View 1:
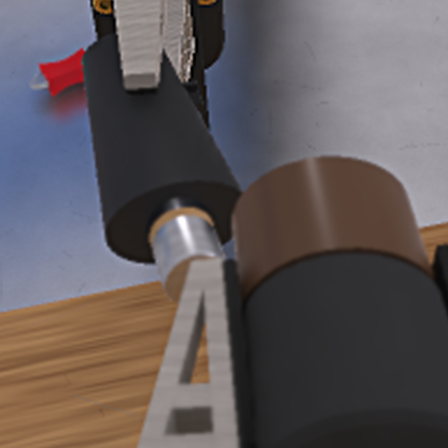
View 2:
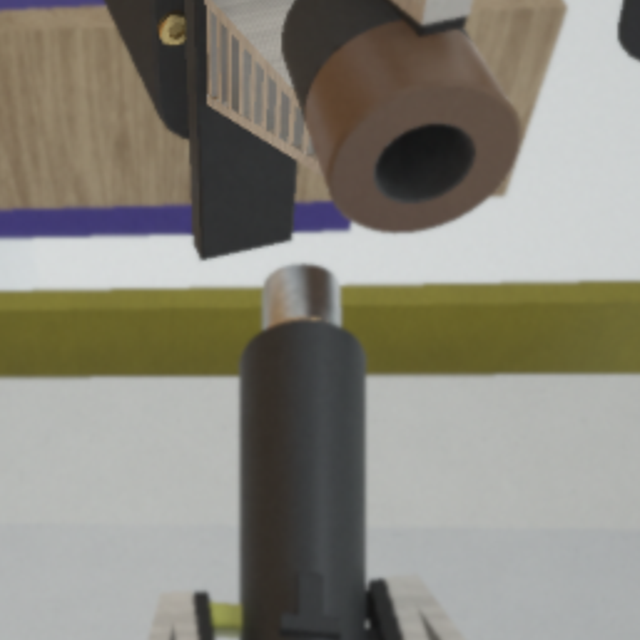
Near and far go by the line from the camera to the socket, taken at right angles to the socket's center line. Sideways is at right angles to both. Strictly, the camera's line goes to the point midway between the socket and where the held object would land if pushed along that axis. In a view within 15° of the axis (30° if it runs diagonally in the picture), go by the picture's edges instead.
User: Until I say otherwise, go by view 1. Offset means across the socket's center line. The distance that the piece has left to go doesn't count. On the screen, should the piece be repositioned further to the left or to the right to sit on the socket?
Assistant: It should be repositioned further to the right.
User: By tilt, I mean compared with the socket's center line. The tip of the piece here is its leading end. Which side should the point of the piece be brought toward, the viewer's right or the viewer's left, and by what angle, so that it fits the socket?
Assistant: The viewer's left, 12°
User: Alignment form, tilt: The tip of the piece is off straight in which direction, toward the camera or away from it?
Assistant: The tip is off straight by 9° toward the camera.
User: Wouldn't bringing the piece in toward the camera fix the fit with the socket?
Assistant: Yes
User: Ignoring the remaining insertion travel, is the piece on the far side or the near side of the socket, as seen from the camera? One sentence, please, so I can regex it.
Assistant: It is on the far side.
